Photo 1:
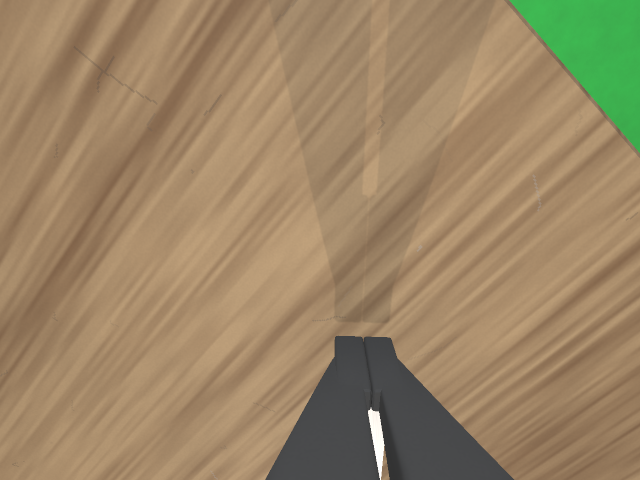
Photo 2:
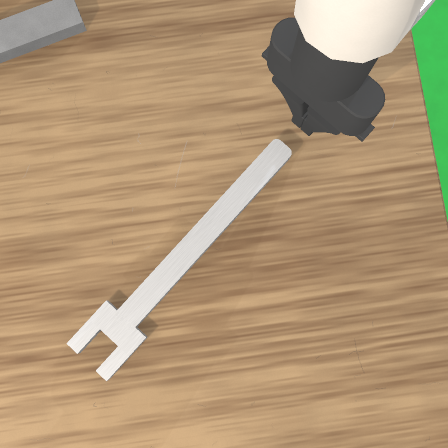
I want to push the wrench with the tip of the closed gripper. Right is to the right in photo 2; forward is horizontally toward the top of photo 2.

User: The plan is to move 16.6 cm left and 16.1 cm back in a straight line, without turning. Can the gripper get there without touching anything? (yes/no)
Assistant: no
